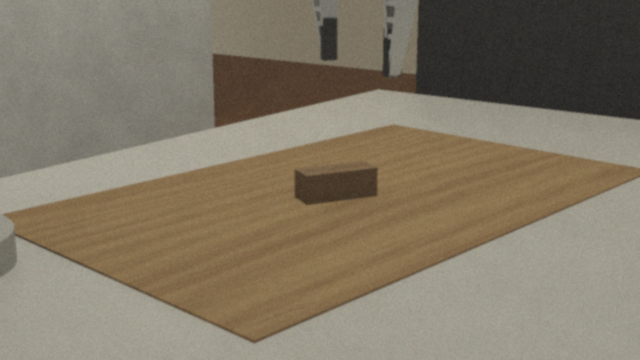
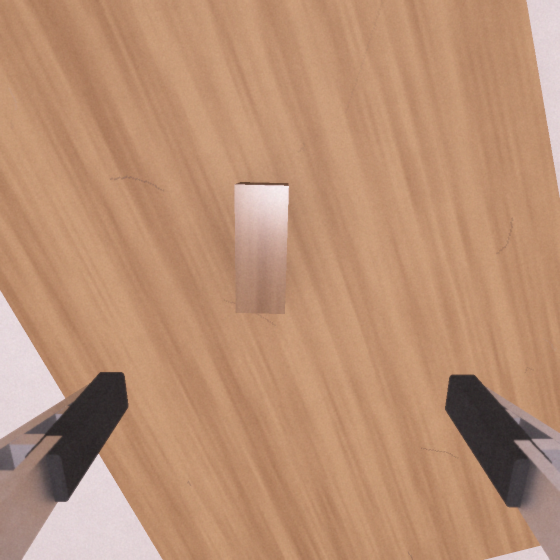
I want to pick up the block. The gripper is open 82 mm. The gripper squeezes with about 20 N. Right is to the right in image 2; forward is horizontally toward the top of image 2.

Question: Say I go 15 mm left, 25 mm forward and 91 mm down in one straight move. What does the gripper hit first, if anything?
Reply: The table
